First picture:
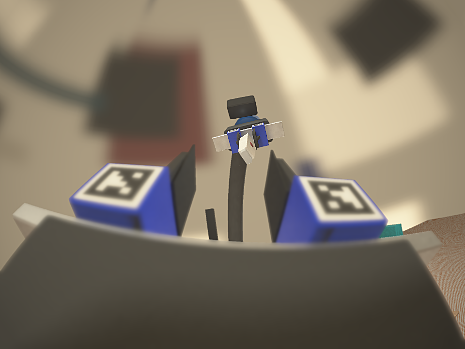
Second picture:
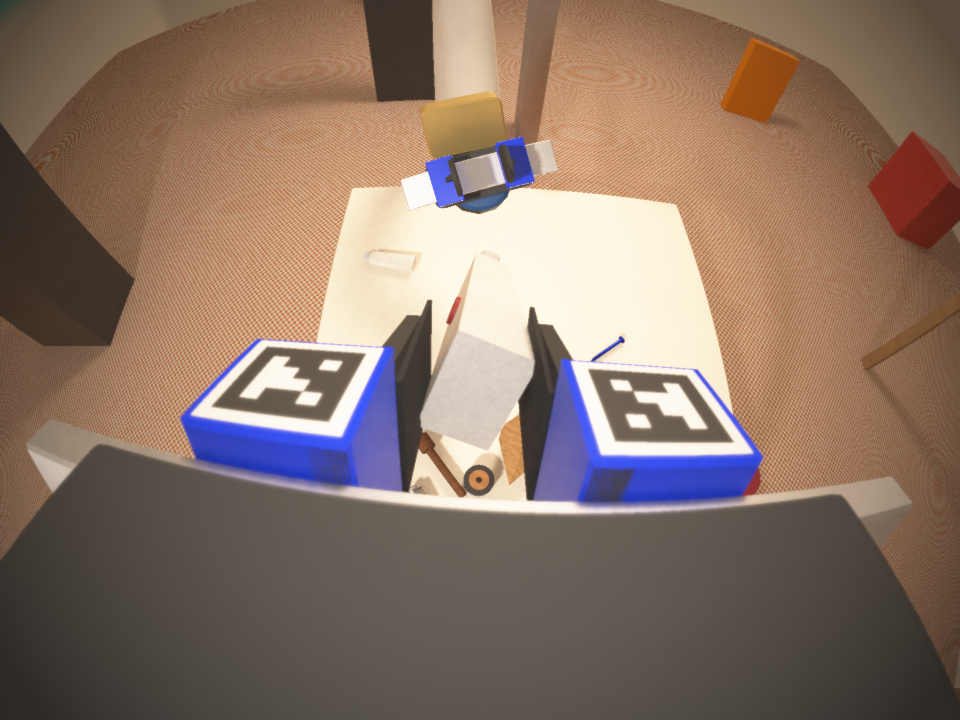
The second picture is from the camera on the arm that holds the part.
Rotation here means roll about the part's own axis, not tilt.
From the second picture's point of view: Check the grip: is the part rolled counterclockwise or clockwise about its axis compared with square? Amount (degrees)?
Clockwise, 20 degrees
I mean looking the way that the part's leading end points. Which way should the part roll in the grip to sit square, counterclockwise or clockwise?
Counterclockwise
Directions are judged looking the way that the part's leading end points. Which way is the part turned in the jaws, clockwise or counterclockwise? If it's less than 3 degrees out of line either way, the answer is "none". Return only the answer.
Clockwise
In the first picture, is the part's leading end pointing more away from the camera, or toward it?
Toward
